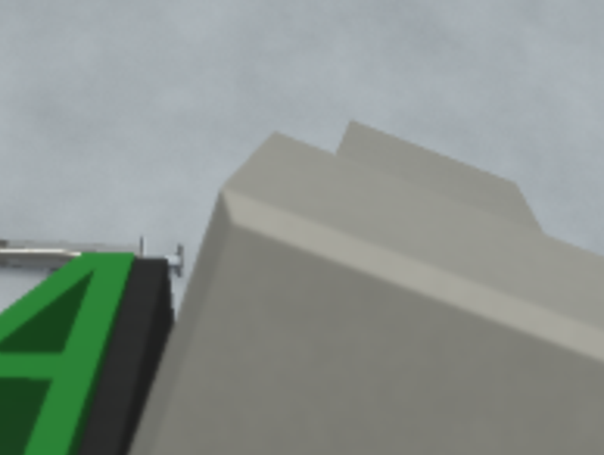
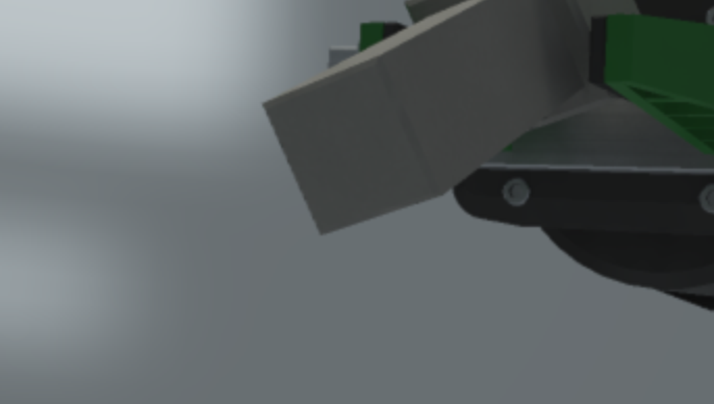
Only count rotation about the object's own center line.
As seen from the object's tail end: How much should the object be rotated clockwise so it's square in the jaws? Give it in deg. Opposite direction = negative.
-19
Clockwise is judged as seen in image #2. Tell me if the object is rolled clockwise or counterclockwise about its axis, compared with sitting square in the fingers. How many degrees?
counterclockwise, 19°
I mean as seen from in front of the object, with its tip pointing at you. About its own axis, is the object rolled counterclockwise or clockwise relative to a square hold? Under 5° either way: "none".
counterclockwise
